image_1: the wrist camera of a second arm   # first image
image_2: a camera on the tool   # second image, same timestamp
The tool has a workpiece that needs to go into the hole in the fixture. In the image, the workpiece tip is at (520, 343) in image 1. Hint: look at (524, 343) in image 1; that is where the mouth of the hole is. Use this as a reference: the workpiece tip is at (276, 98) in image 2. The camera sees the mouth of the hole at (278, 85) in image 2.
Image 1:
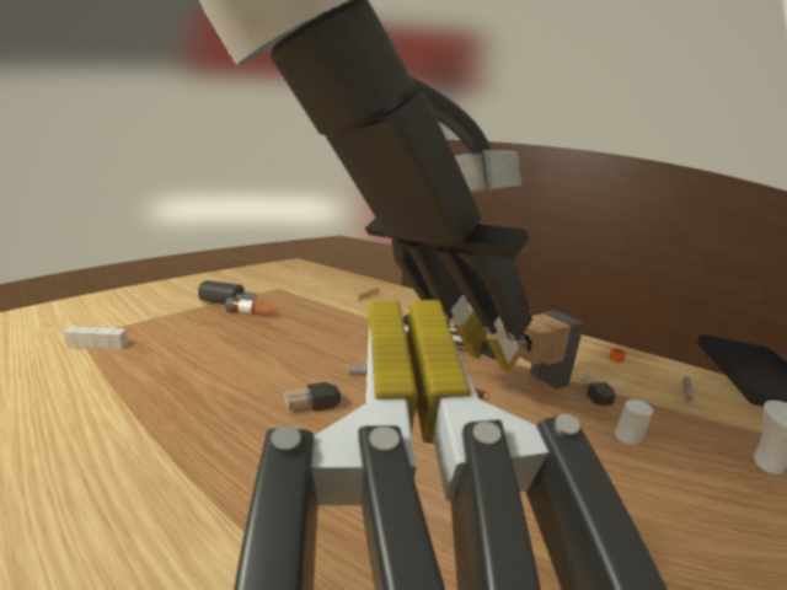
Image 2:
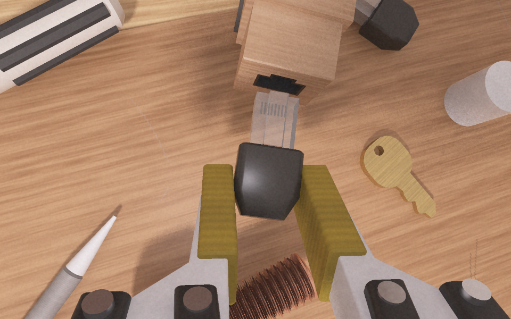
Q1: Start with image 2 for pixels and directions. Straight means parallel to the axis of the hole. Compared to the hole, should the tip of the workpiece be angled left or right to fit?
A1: Right.
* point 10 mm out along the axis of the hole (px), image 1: (514, 345)
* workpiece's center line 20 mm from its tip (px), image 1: (501, 347)
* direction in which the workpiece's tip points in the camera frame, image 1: [0.85, -0.05, 0.52]
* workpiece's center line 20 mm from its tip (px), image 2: (267, 168)
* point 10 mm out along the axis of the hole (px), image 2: (272, 119)
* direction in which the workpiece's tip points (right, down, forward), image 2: [0.13, -0.97, 0.19]
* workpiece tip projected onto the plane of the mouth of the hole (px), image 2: (278, 85)
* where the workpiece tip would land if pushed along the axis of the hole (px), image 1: (524, 342)
